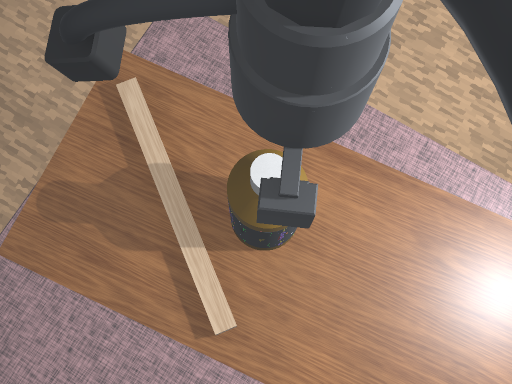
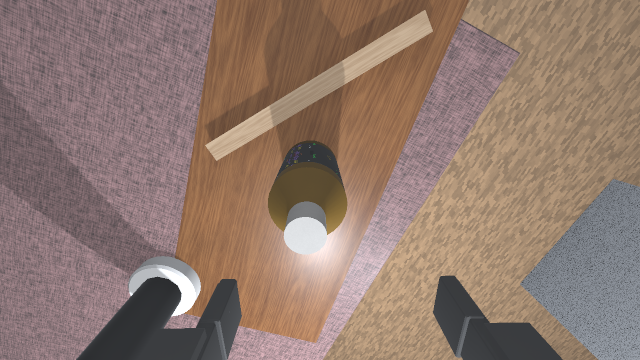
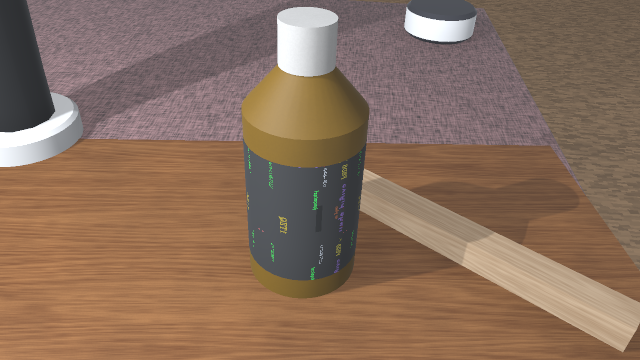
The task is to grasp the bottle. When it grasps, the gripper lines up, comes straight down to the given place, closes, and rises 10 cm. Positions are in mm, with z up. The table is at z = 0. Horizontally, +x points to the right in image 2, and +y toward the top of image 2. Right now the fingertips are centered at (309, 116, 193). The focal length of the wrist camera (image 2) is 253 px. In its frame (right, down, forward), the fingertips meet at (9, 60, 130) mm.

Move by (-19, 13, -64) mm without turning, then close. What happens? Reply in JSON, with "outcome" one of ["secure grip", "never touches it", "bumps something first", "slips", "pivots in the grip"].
{"outcome": "secure grip"}

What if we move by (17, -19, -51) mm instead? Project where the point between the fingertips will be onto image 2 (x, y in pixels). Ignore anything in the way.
(355, 262)
